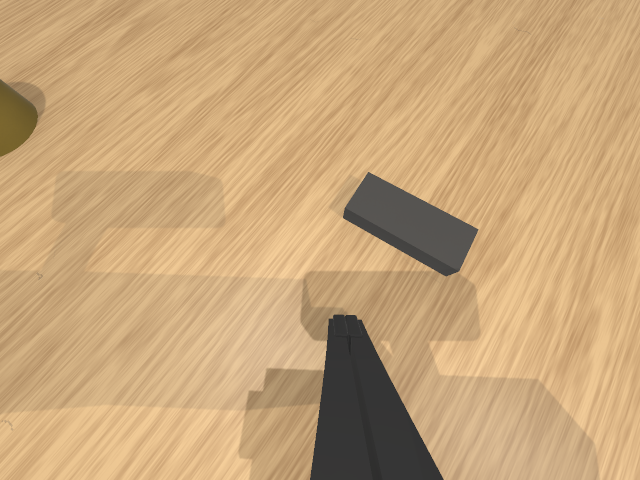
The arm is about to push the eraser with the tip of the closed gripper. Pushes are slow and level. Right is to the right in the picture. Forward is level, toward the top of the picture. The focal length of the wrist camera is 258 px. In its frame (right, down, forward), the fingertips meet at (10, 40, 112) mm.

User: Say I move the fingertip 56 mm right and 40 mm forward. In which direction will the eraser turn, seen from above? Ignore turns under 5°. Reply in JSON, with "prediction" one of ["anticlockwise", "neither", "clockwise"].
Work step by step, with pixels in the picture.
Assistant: The push goes from (344, 332) to (457, 244).
In the picture, it goes mostly right.
The center of mass is at (406, 223).
The push's line passes below the center of mass.
Pushing right, below the center of mass, turns it counterclockwise.
Answer: {"prediction": "anticlockwise"}
